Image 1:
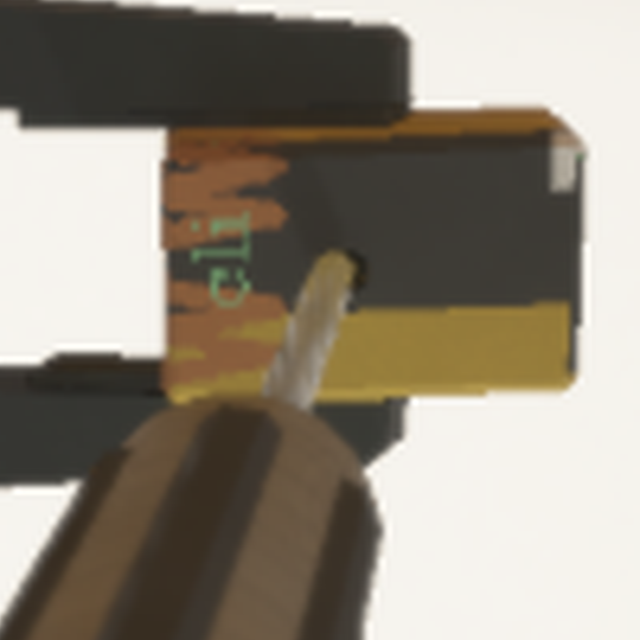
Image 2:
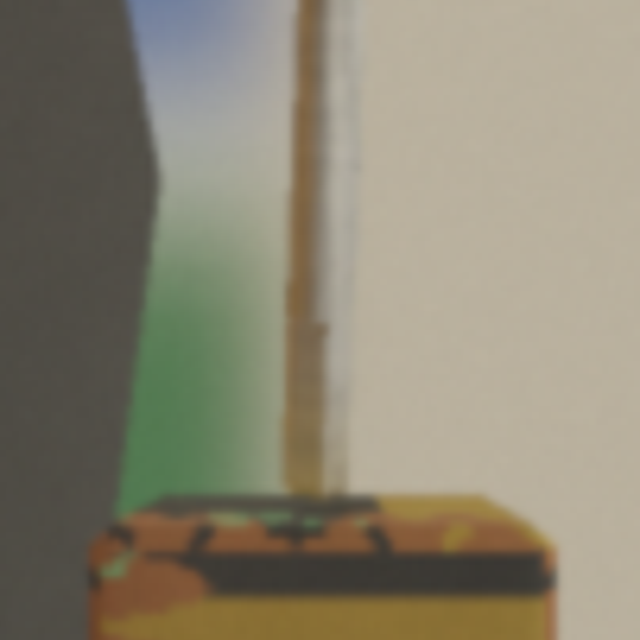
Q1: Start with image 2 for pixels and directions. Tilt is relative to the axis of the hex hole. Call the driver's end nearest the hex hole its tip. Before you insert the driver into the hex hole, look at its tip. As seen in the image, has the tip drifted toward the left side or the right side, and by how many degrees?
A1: The left side, 2 degrees

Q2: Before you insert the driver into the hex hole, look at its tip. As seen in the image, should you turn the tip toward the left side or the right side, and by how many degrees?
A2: The right side, 2 degrees

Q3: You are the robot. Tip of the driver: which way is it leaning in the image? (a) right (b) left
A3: b

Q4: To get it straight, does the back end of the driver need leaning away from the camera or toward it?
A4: Away from the camera

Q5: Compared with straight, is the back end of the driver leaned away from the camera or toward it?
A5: Toward the camera

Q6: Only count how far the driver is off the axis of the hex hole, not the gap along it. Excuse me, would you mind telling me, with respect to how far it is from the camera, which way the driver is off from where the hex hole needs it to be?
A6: Too near the camera

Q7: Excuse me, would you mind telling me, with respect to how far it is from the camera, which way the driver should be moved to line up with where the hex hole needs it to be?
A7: Farther from the camera

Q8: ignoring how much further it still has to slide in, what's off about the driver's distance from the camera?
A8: it's too close
